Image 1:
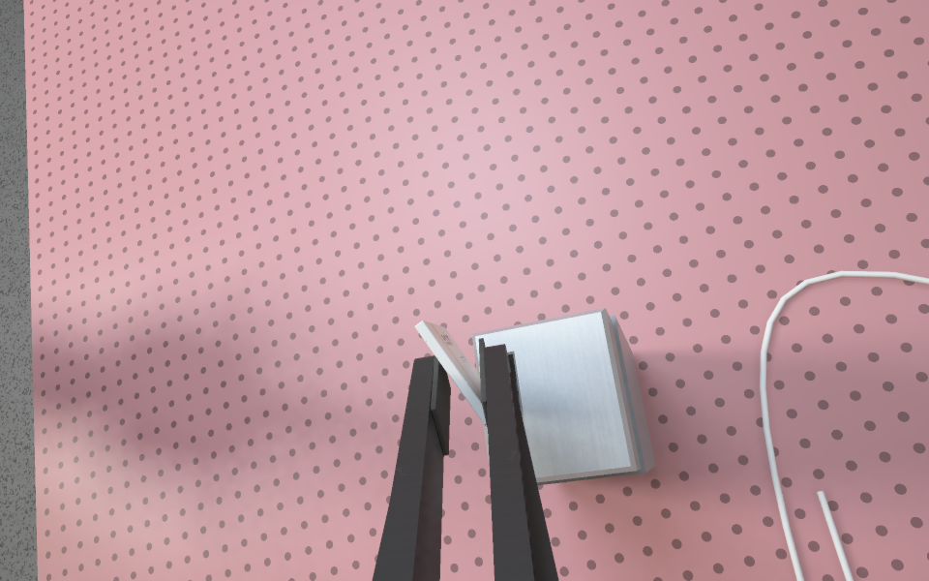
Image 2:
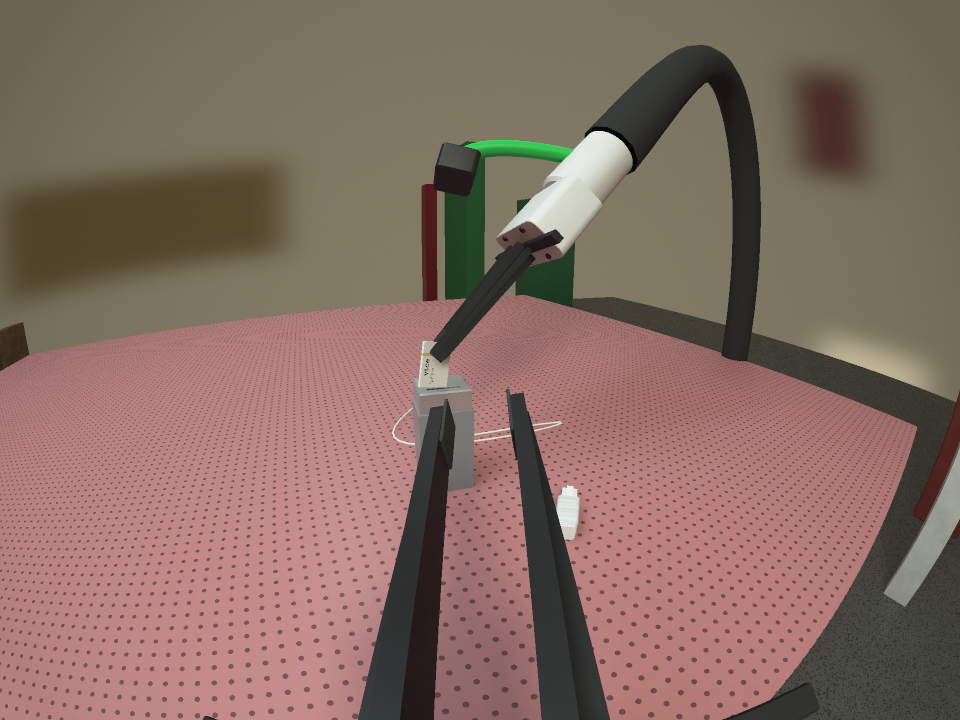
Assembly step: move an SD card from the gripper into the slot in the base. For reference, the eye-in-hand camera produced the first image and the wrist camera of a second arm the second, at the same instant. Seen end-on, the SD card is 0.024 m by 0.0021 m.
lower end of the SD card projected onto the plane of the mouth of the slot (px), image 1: (475, 370)
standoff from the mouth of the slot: 5 mm
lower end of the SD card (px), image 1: (469, 368)
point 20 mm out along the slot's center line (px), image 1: (490, 398)
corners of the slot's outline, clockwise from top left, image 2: (426, 388), (460, 385), (461, 386), (427, 390)

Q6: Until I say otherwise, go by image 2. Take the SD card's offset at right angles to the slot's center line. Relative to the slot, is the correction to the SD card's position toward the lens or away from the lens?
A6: Away from the lens

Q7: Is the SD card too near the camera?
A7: Yes

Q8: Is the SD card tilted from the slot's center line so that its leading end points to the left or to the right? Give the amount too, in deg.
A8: 8° left

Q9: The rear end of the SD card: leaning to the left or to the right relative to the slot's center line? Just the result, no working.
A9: right
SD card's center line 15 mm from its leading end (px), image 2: (434, 366)
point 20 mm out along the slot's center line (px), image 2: (443, 361)
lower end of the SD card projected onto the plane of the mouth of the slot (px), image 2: (432, 393)
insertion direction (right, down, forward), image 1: [0.32, 0.24, 0.92]
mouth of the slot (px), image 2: (443, 387)
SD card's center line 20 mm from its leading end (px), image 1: (460, 370)
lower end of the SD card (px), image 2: (432, 387)

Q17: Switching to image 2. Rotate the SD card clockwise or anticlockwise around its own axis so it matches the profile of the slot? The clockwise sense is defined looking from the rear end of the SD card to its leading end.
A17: clockwise

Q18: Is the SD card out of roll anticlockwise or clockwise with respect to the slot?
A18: anticlockwise

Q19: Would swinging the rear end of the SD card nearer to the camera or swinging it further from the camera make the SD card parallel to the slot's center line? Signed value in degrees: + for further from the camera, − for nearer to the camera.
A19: -13

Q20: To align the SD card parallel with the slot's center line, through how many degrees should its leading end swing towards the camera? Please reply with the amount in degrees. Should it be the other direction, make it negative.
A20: -13
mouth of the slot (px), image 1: (513, 404)

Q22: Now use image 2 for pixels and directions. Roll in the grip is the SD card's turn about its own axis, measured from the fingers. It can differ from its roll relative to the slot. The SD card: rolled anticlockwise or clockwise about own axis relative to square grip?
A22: anticlockwise
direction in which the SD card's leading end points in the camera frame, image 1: [0.11, 0.11, 0.99]
